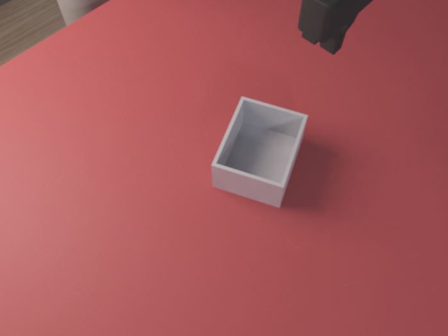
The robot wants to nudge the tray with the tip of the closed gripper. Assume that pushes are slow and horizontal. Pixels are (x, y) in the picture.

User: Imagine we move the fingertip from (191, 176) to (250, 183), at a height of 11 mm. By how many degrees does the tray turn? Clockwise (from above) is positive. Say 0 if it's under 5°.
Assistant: -37
